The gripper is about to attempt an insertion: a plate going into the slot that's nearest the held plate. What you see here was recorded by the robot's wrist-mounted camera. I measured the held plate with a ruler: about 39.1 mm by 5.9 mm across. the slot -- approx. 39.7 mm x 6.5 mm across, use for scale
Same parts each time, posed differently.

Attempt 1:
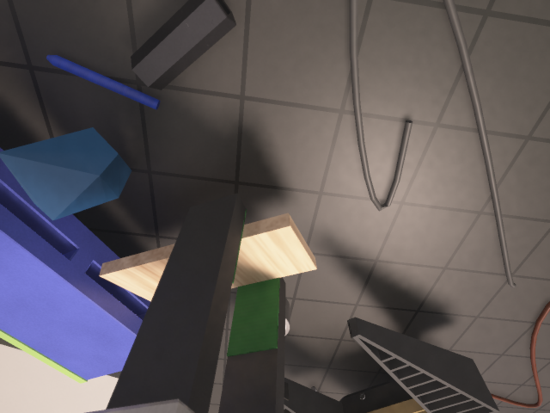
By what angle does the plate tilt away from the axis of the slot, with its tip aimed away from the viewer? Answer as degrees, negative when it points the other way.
-3

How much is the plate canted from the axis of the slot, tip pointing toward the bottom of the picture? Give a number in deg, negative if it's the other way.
-5

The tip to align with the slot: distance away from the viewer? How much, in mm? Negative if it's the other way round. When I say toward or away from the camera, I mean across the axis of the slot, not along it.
-2

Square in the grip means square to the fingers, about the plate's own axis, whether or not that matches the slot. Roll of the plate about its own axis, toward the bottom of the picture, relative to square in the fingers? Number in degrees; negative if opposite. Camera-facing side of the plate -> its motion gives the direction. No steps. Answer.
17

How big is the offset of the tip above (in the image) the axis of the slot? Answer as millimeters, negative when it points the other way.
2

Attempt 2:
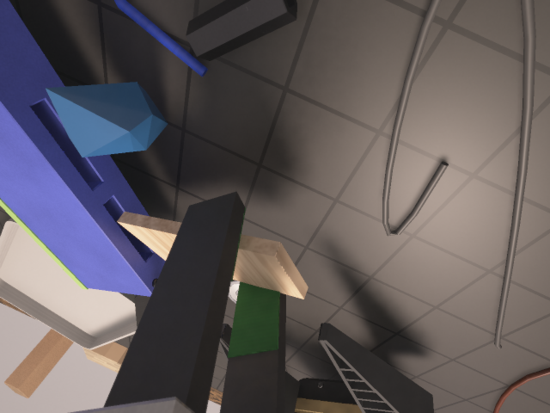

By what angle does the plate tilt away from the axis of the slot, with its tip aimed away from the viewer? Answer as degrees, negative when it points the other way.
4

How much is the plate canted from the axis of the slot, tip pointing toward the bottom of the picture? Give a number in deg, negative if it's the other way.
-8

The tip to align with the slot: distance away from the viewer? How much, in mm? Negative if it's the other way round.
-4

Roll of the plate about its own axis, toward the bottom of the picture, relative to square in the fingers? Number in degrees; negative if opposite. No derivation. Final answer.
13

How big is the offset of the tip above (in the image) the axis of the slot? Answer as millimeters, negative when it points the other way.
-3

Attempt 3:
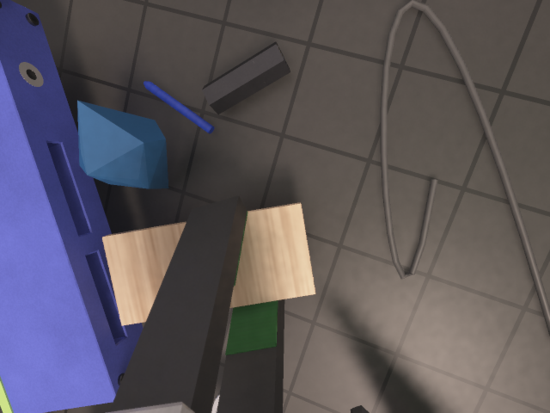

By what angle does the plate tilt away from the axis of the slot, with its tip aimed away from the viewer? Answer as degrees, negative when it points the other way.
-13

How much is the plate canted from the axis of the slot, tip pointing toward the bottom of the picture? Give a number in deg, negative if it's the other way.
-4

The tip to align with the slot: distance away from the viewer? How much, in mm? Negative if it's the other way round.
-1

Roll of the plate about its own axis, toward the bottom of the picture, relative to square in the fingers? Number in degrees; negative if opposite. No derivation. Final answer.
-29

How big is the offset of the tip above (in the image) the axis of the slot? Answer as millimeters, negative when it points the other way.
6

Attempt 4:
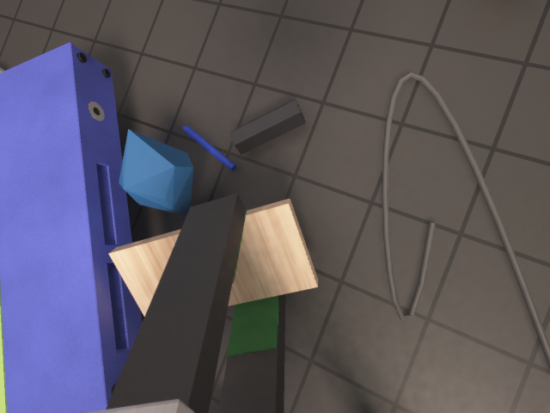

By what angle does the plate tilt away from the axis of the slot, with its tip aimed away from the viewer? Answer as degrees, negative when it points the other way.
0

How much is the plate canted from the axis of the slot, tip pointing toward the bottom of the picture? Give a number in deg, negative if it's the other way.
2

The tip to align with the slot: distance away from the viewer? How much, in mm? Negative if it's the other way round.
-3

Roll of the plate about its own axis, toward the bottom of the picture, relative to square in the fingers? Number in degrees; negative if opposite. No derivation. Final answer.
-16

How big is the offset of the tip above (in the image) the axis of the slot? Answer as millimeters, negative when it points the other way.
7
